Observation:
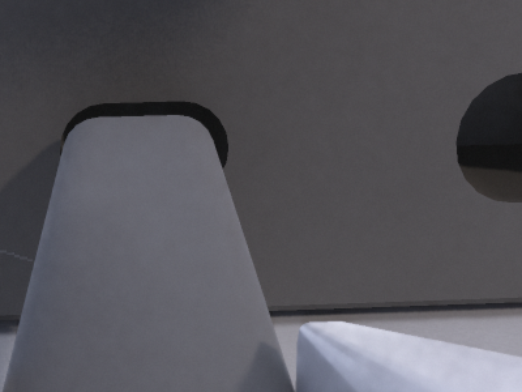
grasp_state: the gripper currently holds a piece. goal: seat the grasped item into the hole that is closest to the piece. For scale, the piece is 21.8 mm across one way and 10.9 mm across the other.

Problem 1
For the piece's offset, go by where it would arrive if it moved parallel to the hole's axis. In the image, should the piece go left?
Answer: No

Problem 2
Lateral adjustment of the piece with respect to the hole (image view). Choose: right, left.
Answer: Right
